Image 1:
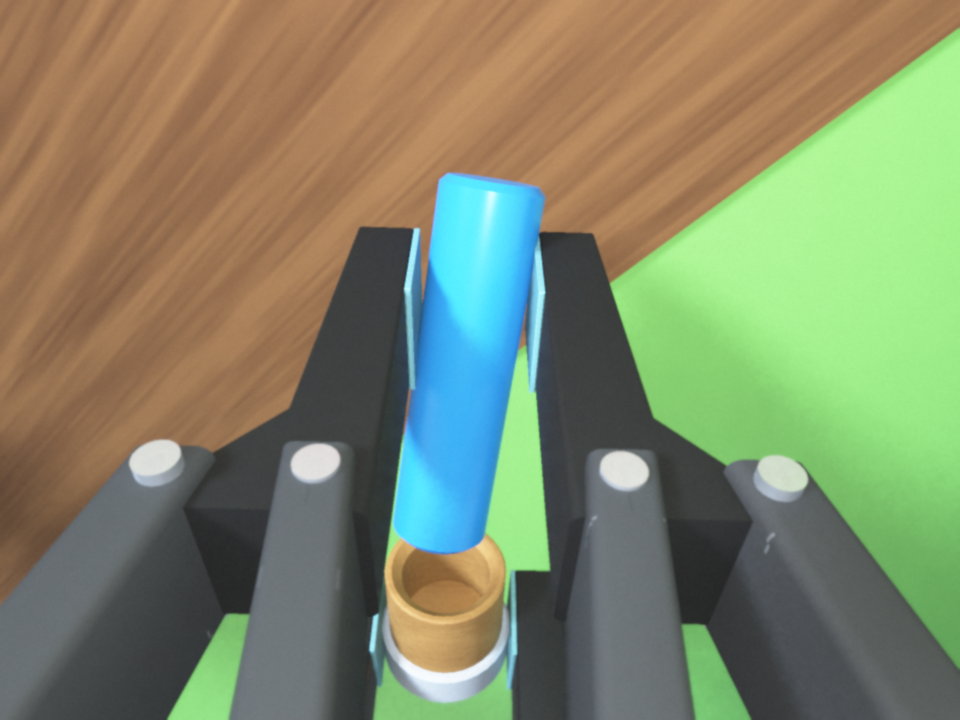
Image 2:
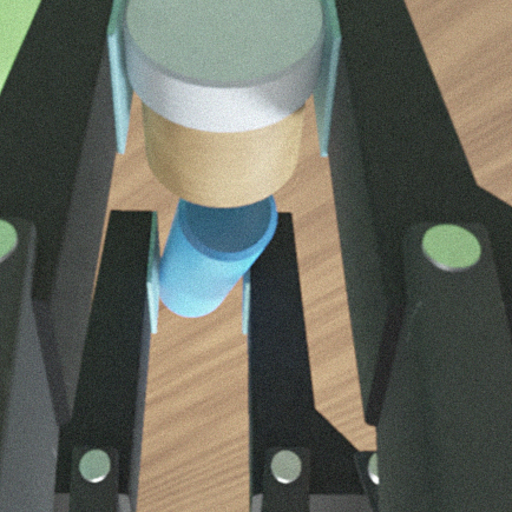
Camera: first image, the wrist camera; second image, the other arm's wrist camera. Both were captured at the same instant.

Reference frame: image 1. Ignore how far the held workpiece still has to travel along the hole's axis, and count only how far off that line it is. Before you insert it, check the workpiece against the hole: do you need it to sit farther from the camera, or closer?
Farther
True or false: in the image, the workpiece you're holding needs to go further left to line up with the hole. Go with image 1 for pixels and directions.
False
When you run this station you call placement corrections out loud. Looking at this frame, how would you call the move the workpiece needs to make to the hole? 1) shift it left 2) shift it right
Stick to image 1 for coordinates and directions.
2
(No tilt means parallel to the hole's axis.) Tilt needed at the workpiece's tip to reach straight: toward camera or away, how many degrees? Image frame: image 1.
Away, 20°
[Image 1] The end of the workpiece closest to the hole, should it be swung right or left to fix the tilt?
It should be swung right.
